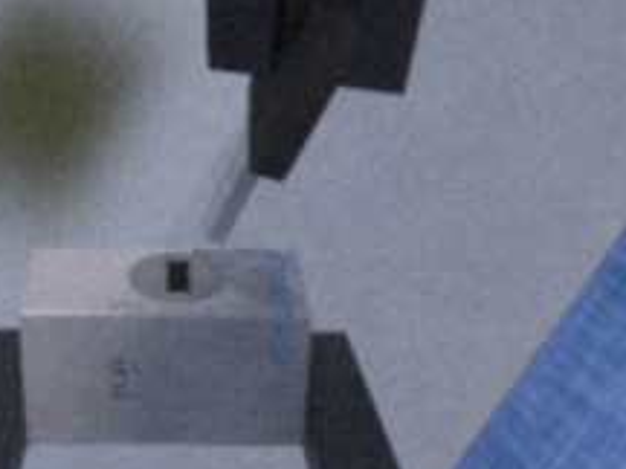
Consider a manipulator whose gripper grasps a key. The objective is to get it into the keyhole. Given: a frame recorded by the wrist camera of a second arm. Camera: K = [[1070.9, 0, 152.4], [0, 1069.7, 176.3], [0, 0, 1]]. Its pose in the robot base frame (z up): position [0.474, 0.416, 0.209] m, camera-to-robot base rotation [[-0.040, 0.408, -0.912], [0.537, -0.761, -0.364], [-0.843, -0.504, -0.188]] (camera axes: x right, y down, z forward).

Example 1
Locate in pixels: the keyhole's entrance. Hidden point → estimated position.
(178, 276)

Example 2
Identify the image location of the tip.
(208, 234)

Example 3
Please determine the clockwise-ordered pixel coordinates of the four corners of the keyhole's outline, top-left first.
(166, 260), (189, 260), (190, 293), (166, 293)

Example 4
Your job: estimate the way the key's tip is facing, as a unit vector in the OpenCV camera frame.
[-0.31, 0.69, 0.65]

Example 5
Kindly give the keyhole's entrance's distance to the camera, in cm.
15.4 cm

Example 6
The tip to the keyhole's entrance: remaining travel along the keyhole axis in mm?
5 mm

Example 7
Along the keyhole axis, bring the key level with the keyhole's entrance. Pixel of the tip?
(207, 261)

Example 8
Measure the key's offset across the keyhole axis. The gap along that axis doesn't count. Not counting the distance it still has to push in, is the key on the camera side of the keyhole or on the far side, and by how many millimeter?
On the far side, 5 mm.

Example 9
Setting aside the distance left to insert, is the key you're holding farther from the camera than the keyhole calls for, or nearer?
Farther

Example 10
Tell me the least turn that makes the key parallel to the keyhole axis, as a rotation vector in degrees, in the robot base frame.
[19, -10, 15]

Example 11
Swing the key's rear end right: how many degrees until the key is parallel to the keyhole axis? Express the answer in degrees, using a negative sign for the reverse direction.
-19

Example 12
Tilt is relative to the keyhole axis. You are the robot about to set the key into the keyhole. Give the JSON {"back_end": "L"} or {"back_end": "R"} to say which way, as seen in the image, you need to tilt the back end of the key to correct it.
{"back_end": "L"}

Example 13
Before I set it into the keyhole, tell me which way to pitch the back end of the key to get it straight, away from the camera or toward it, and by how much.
Away from the camera by 19°

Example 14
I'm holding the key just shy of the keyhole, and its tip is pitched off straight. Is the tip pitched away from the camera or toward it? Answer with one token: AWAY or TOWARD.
AWAY

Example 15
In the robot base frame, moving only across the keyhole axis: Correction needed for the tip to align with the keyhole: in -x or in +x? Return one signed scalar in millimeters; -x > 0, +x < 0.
-5

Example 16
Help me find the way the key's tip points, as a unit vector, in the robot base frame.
[-0.30, -0.93, -0.21]

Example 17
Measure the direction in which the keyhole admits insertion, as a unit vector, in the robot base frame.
[0.00, -0.84, -0.54]

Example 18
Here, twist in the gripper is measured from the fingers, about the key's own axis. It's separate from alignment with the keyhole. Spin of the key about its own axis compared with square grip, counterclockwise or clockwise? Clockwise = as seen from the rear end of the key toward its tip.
Counterclockwise
